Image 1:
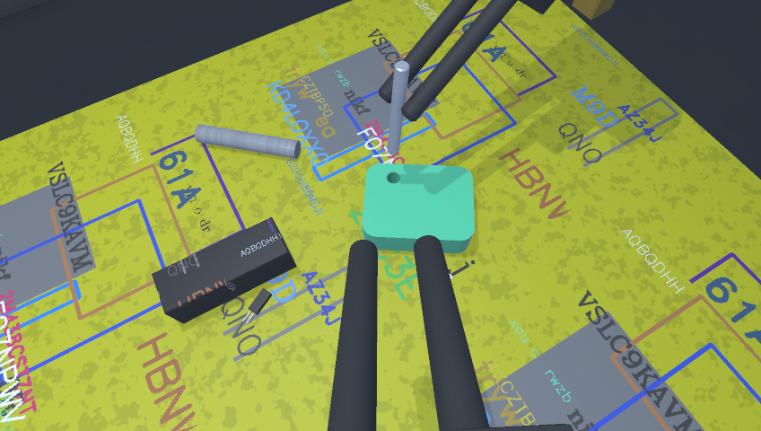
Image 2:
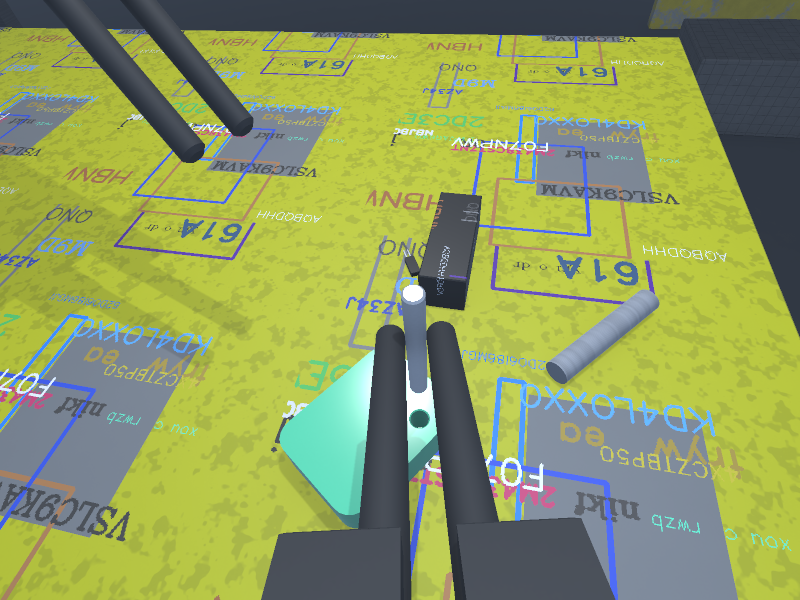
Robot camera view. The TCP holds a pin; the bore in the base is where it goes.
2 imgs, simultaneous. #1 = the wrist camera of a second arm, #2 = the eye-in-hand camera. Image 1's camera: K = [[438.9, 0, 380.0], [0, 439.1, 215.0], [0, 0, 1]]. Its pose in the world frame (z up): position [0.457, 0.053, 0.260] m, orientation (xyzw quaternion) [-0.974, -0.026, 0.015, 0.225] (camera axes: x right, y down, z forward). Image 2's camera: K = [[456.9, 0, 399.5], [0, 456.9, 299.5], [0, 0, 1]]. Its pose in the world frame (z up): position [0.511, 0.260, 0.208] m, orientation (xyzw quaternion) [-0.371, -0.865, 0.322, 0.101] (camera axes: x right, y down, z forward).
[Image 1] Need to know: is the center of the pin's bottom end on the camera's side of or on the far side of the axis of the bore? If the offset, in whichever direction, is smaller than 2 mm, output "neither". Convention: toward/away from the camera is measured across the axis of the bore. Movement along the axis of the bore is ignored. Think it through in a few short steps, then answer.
Image 1: bottom at [392, 150], bore at [393, 177]
Image 2: bottom at [418, 385], bore at [419, 418]
Let g be the gap along the axis, d the offset away from image 1's camera, and s the offset to the right in image 1
s ≈ -0.6 mm
In image 1 it looks 15.1 mm out along the axis: 0.51 g + 0.86 d = 15.1
In image 2 it looks 12.3 mm out along the axis: 0.42 g - 0.65 d - 0.64 s = 12.3
Solving: g = 29.0 mm, d = 0.4 mm
Answer: neither

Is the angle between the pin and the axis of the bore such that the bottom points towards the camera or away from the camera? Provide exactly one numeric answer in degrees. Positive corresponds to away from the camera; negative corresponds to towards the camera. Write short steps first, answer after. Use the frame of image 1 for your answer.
Bottom at [392, 150]
50 mm back along its center line: [400, 85]
If it were straight, that would be at [393, 90]
The difference has a component of 5.2 px away from the camera
At about 1.63 px/mm, that's 5.2 / 1.63 = 3.2 mm
Its upper end leans asin(3.2 / 50) = 4° that way, so its bottom points towards the camera
Answer: -4

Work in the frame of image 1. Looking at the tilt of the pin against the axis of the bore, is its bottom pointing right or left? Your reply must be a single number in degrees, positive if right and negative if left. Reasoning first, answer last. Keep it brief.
Bottom at [392, 150]
50 mm back along its center line: [400, 85]
If it were straight, that would be at [393, 90]
The difference has a component of 6.2 px right
At about 2.12 px/mm, that's 6.2 / 2.12 = 2.9 mm
Its upper end leans asin(2.9 / 50) = 3° that way, so its bottom points left
Answer: -3

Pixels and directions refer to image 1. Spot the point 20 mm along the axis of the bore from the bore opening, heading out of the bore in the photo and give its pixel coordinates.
[393, 159]

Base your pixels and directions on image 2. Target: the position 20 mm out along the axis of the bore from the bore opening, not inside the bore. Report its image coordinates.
[417, 397]

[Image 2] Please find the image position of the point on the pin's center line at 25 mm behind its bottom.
[416, 355]

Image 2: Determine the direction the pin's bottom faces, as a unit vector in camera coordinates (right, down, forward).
[0.06, 0.56, 0.82]

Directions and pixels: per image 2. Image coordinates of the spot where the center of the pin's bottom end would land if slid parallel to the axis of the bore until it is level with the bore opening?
[420, 418]

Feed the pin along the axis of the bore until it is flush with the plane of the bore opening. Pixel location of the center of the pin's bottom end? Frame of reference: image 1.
[392, 176]
